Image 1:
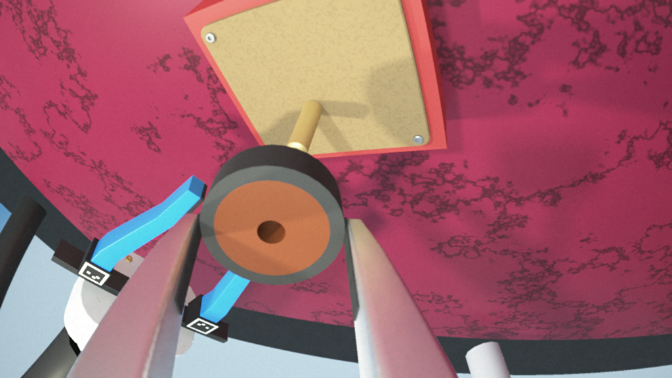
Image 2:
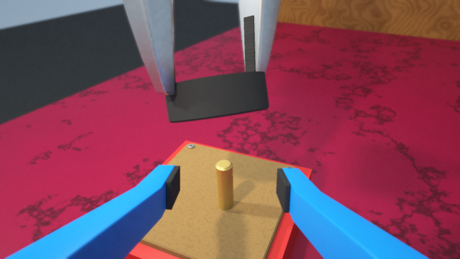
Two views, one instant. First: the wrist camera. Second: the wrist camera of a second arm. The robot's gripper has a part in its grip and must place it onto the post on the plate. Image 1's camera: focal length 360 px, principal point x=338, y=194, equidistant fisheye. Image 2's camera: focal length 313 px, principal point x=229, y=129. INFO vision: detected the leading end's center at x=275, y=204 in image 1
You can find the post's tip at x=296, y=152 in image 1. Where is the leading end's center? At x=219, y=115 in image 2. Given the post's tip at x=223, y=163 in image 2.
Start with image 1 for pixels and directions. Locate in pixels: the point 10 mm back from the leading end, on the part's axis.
x=272, y=220

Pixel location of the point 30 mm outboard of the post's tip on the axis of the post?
x=273, y=212

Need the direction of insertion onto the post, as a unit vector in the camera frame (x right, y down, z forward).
[0.19, -0.78, 0.59]

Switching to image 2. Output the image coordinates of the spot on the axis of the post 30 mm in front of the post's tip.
x=221, y=111

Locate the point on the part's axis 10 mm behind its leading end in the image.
x=216, y=93

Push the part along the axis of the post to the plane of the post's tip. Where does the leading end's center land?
x=221, y=162

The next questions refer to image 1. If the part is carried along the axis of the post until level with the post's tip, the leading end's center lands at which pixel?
x=296, y=149

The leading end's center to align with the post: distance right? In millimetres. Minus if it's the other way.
0.4

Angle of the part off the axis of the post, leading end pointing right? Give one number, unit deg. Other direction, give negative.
-6

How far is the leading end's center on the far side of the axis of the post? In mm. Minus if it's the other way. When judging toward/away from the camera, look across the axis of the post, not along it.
-1.4

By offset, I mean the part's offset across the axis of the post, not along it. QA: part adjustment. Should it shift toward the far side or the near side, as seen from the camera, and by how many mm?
Far side, 1.4 mm

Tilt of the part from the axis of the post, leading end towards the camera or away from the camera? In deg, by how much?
Away, 26°

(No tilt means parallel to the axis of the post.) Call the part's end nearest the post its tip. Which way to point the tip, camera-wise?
Toward the camera.

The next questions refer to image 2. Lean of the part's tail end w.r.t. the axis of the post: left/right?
Left

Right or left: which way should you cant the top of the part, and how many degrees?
Right, 6 degrees
